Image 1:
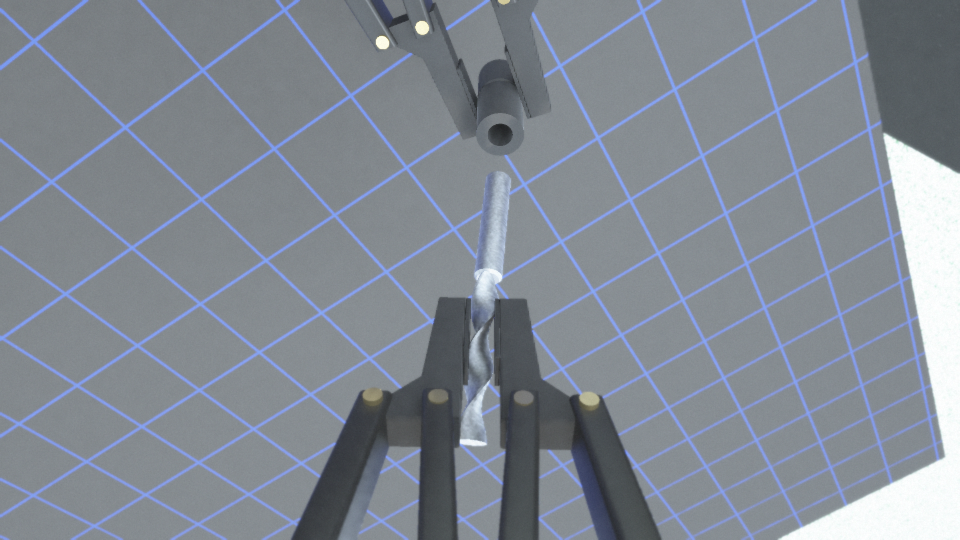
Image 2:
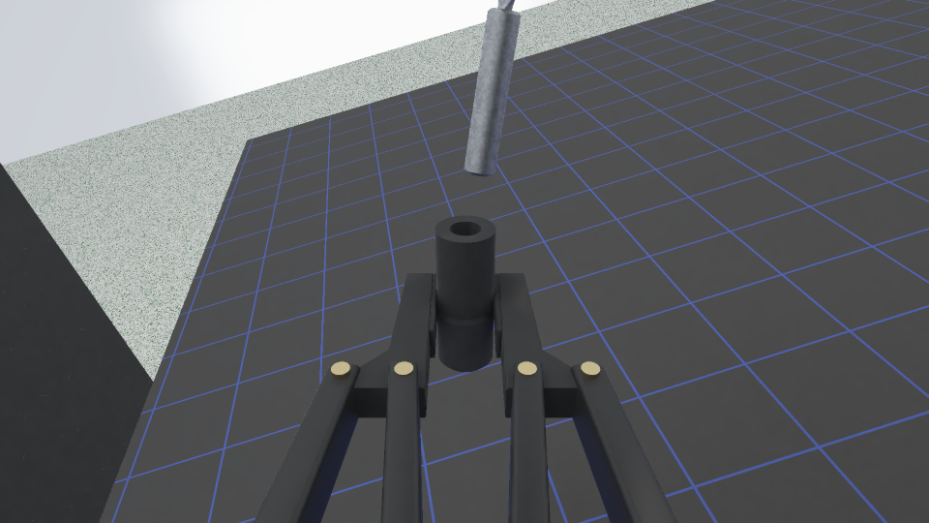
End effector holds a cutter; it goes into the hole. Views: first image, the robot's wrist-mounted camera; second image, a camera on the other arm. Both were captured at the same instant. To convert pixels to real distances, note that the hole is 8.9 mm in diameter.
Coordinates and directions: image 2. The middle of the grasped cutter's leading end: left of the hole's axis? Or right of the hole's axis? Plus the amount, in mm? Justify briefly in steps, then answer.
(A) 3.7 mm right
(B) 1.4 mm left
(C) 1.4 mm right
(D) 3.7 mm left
Leading end at (479, 173), hole at (465, 228)
Gap along the axis ≈ 12.5 mm
Pushed straight in, it lands at (478, 214)
Its miss has a component of 13.0 px right
Scale that way ≈ 3.55 px/mm
Offset = 13.0 / 3.55 = 3.7 mm
=> A
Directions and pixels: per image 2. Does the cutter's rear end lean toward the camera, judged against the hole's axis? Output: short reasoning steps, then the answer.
If it were straight, the cutter would be seen about 69° from end-on
It's seen about 79° from end-on
Its rear end leans 79 - 69 = 10° away from the camera, so its leading end points toward the camera
=> no
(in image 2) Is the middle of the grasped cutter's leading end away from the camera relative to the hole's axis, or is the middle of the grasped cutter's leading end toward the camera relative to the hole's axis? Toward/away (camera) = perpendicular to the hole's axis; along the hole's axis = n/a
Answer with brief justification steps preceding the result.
Image 2: leading end at (479, 173), hole at (465, 228)
Image 1: leading end at (498, 178), hole at (500, 134)
Let g be the gap along the axis, d the offset away from image 2's camera, and s the offset to the right in image 2
s ≈ 3.7 mm
In image 2 it looks 15.2 mm out along the axis: 0.9 g + 0.44 d - 0.01 s = 15.2
In image 1 it looks 14.6 mm out along the axis: 0.5 g + 0.82 d + 0.27 s = 14.6
Solving: g = 12.6 mm, d = 8.9 mm
=> away
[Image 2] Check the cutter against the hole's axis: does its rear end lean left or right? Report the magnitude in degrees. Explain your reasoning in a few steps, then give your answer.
Leading end at (479, 173)
30 mm back along its center line: (496, 61)
If it were straight, that would be at (480, 62)
The difference has a component of 17.0 px right
At about 3.88 px/mm, that's 17.0 / 3.88 = 4.4 mm
Its rear end leans asin(4.4 / 30) = 8° that way, so its leading end points left
=> right, 8°
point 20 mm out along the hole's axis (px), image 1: (500, 166)
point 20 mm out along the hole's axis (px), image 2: (465, 159)
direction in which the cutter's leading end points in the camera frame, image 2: [-0.15, 0.93, 0.33]
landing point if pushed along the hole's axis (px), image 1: (498, 158)
